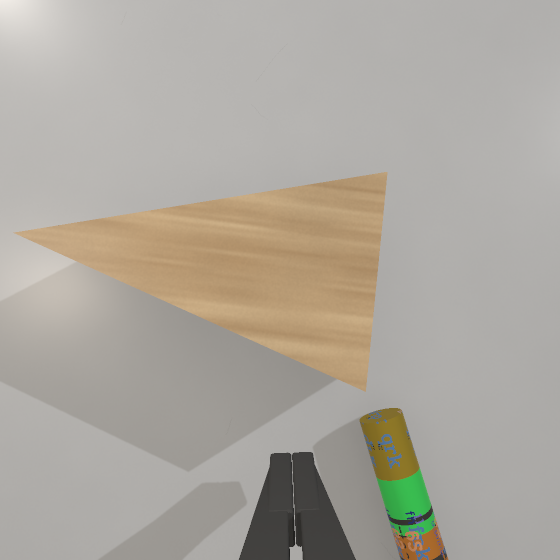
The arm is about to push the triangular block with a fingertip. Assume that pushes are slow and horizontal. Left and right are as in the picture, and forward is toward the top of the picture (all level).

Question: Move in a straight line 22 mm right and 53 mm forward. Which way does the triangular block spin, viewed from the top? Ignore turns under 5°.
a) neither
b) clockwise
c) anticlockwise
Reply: c

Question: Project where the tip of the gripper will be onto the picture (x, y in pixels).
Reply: [354, 311]

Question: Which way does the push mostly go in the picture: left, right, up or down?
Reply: up

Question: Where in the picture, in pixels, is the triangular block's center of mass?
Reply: [258, 272]

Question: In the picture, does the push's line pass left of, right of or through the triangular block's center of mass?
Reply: Right of it
